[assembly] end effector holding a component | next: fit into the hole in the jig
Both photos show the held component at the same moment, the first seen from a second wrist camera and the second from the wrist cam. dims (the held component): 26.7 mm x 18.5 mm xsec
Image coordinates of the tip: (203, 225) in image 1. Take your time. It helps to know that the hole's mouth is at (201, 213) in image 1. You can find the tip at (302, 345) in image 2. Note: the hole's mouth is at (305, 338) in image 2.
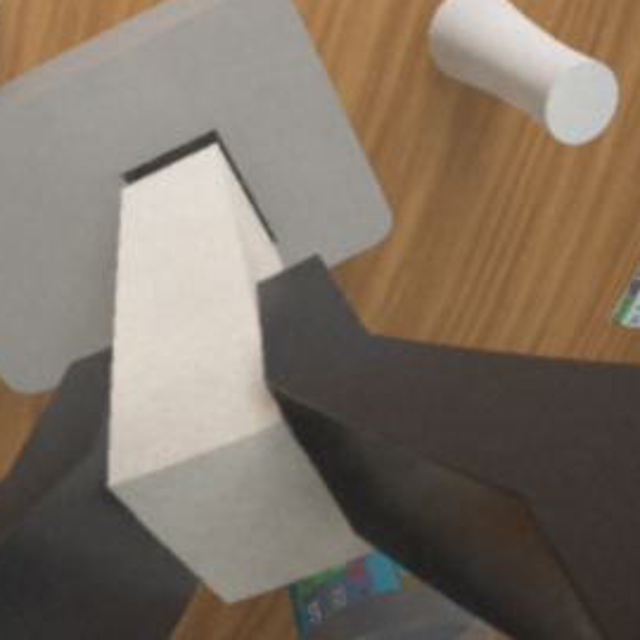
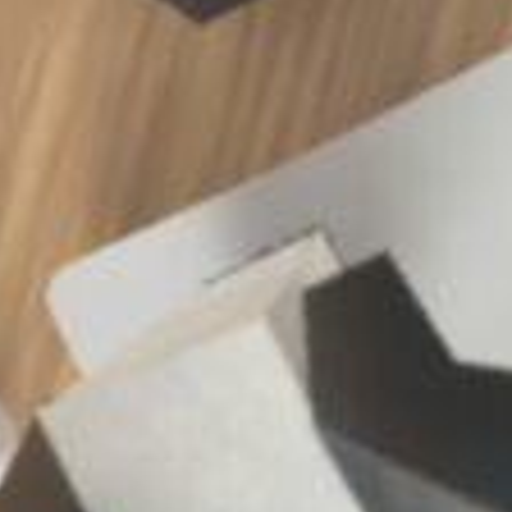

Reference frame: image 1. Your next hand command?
It's lined up and straight, so slide it straight in.
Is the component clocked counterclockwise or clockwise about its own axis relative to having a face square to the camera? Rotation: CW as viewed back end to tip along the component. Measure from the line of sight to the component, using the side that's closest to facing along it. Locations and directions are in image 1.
Counterclockwise
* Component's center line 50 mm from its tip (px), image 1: (233, 414)
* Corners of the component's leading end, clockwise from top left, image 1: (122, 189), (216, 143), (279, 257), (192, 298)
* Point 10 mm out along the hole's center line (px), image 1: (205, 239)
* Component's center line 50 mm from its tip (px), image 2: (258, 454)
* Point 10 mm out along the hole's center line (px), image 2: (299, 353)
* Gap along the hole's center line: 4.8 mm
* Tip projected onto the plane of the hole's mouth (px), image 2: (305, 339)
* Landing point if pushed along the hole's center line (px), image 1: (201, 213)
